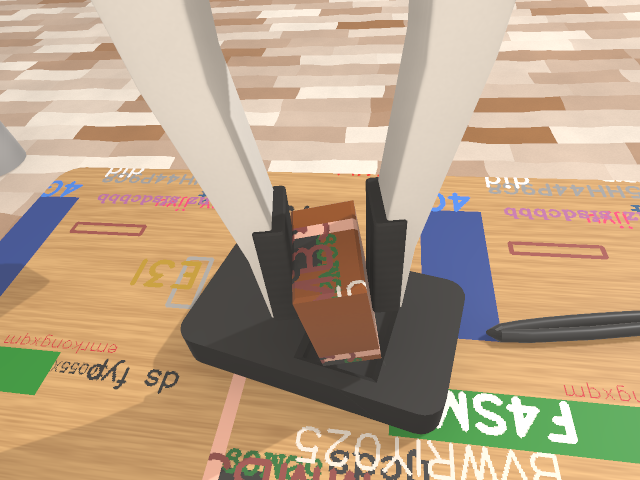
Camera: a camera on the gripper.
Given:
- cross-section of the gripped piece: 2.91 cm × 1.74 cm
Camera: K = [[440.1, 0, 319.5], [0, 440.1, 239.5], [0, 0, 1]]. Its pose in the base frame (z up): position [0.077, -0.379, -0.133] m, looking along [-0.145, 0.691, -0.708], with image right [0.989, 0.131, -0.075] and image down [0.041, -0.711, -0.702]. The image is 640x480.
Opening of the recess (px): [352, 319]
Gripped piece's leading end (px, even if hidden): [347, 319]
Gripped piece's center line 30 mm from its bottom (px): [331, 267]
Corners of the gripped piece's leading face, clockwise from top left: [321, 287], [366, 279], [378, 356], [326, 364]
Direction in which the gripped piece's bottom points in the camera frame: [0.20, 0.60, 0.77]
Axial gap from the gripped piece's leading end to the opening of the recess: 6.7 mm
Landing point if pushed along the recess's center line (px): [348, 331]

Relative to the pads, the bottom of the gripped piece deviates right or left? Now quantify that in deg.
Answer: Right, 7°

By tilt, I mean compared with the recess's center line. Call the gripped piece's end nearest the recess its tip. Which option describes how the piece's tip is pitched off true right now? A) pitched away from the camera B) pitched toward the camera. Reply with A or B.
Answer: A

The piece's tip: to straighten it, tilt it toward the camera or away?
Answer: Toward, by 7°.

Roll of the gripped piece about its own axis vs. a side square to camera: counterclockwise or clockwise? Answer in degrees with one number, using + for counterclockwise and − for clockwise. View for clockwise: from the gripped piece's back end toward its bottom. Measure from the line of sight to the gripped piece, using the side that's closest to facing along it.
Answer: -10

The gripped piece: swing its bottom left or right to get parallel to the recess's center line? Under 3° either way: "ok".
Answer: Left

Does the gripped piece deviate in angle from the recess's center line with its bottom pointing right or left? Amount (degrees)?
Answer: Right, 7°

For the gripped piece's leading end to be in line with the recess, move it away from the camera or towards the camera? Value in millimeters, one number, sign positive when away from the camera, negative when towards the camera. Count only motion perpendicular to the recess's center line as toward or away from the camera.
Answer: 4.6

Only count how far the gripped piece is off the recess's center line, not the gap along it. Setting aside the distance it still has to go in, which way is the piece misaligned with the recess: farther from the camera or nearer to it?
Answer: Nearer

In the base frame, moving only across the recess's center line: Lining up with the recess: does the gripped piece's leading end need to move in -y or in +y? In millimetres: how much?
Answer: +y, 4.7 mm

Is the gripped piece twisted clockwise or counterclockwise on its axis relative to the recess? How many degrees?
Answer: Counterclockwise, 23°

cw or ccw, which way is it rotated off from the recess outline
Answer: ccw

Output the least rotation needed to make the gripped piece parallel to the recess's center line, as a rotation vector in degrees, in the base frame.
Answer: [-8, 6, 0]

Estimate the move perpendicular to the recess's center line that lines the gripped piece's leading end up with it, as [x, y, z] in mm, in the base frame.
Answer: [1.1, 4.7, 0.0]

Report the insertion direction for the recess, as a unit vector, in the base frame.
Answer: [0.00, 0.00, -1.00]
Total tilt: 10°
